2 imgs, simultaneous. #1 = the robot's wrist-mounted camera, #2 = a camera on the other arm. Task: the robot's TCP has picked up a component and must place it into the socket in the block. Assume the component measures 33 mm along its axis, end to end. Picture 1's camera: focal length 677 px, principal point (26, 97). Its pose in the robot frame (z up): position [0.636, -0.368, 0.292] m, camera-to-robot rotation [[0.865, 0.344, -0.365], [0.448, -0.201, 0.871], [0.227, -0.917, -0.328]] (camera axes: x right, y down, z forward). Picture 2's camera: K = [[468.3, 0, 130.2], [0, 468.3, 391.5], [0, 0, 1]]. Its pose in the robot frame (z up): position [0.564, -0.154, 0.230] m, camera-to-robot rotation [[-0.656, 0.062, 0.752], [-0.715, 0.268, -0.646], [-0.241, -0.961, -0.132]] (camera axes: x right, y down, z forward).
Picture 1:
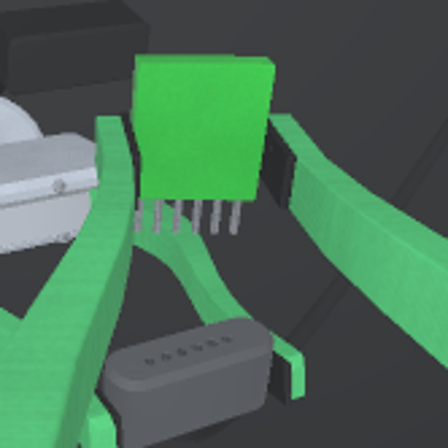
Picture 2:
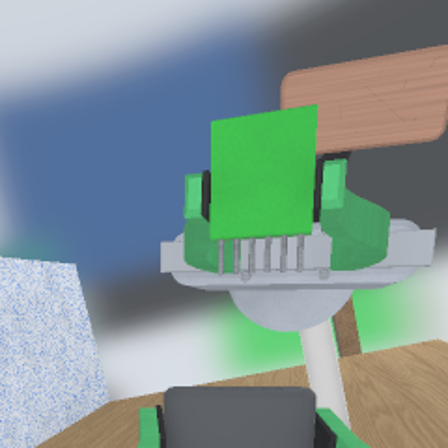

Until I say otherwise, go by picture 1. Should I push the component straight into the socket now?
Not yet. Twist the component 21° counterclockwise, as seen from its rear end. Move the component 3 mm right. Then guide it straight in.
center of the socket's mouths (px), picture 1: (189, 349)
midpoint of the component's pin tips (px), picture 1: (185, 231)
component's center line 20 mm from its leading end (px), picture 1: (196, 132)
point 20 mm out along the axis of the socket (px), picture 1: (198, 265)
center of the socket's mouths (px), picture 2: (242, 388)
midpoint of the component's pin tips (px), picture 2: (259, 273)
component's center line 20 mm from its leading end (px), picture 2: (261, 180)
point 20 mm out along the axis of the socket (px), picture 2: (245, 304)
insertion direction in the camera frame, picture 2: [0.00, 0.99, 0.17]
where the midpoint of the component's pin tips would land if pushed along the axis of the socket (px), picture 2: (253, 389)
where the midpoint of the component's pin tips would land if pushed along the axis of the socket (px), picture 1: (174, 346)
